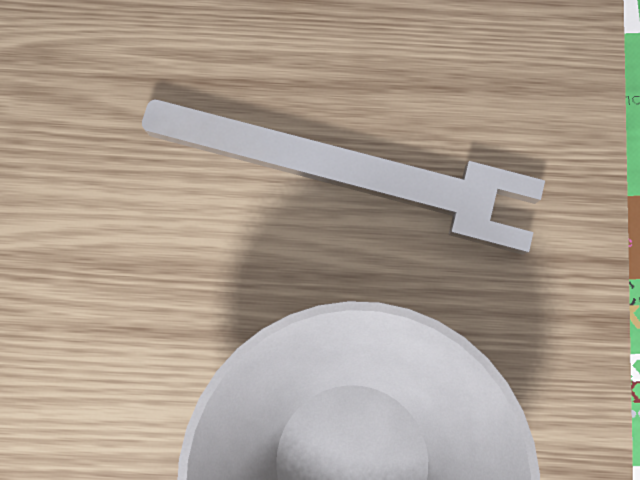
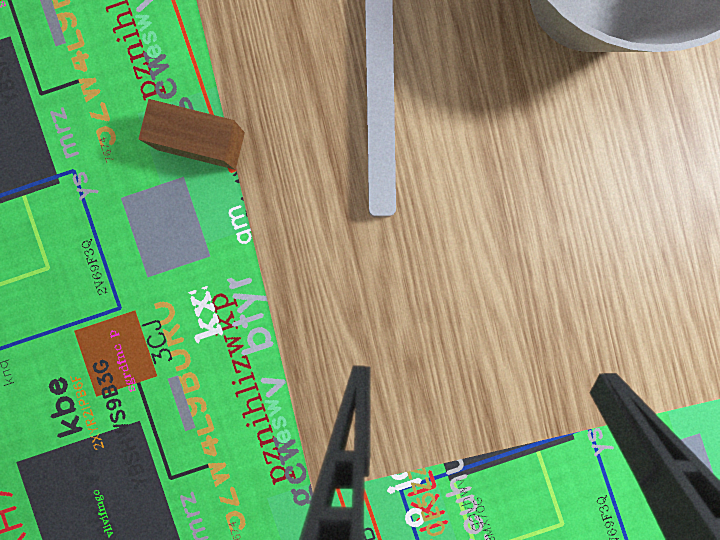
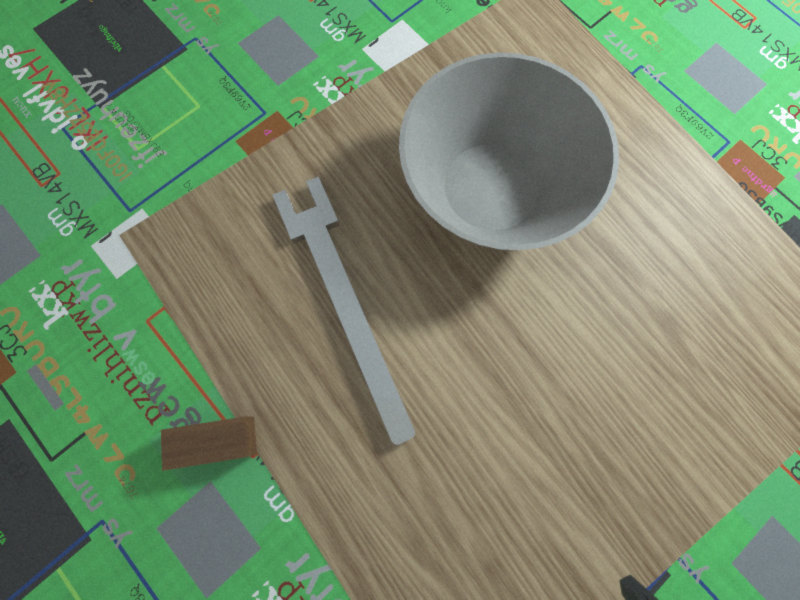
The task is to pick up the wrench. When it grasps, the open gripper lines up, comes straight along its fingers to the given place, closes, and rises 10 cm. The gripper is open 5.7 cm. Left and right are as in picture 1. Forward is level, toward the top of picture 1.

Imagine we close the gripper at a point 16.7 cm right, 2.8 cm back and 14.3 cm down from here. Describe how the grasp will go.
It's held firmly, and lifts cleanly.
